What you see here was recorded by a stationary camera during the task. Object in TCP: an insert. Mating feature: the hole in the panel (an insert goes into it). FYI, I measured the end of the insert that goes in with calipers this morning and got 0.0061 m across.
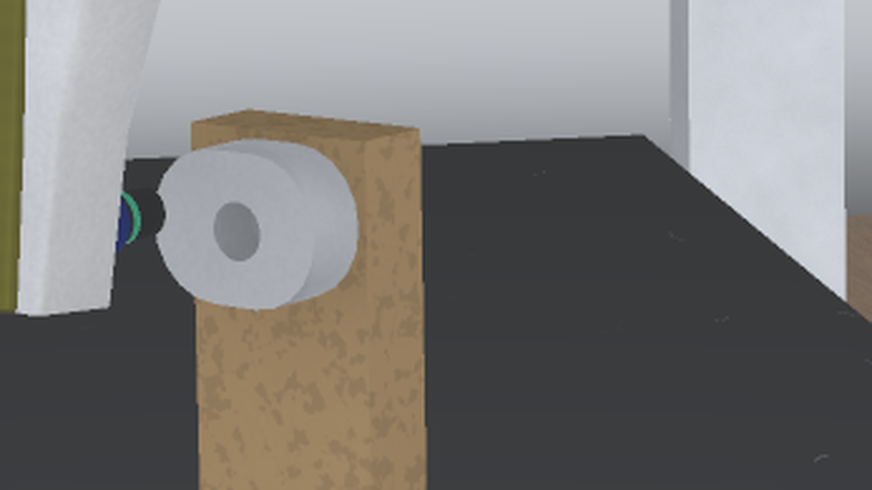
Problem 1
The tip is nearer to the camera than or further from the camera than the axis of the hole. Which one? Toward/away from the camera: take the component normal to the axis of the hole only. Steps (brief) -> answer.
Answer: Tip at [146, 211], hole at [236, 231]
Gap along the axis ≈ 9.1 mm
Pushed straight in, it lands at [199, 198]
Its miss has a component of 27.7 px further from the camera
Scale that way ≈ 6.53 px/mm
Offset = 27.7 / 6.53 = 4.2 mm
So: Further
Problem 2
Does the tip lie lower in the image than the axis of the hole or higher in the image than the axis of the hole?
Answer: Higher
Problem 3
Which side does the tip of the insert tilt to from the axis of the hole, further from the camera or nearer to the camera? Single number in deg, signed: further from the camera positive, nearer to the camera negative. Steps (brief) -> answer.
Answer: If it were straight, the insert would be seen about 43° from end-on
It's seen about 44° from end-on
Its rear end leans 44 - 43 = 1° further from the camera, so its tip points nearer to the camera
So: -1
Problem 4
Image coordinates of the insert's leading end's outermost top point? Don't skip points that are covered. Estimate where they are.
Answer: [140, 185]
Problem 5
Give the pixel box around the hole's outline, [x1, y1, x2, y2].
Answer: [213, 202, 259, 261]
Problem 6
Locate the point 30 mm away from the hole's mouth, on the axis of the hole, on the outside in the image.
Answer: [54, 279]
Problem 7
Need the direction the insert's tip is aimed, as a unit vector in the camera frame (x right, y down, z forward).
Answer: [0.54, -0.10, 0.84]
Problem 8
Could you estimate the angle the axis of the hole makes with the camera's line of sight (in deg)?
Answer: 42
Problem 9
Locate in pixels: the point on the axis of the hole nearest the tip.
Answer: [183, 245]
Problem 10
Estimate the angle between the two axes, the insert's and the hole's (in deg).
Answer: 1
